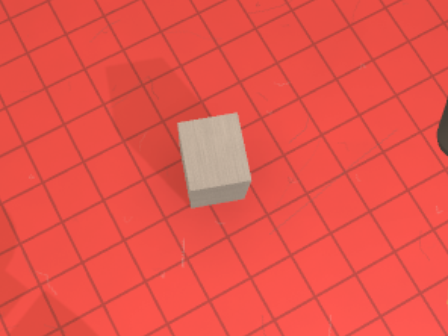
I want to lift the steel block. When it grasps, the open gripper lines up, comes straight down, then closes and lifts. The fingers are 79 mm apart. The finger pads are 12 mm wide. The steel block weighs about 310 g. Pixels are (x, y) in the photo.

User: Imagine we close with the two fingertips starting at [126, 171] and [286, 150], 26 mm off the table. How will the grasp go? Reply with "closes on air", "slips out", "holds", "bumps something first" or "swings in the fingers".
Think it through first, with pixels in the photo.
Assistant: Way in: clear.
The fingers overlap it by 15 mm from their tips.
Width at the pads: 28 mm
Once gripped, the pads press on it head-on.
Weight: about 310 g
Center of mass: [212, 163], 1 mm horizontally from the middle of where it's gripped
The pads can hold that.
Answer: holds
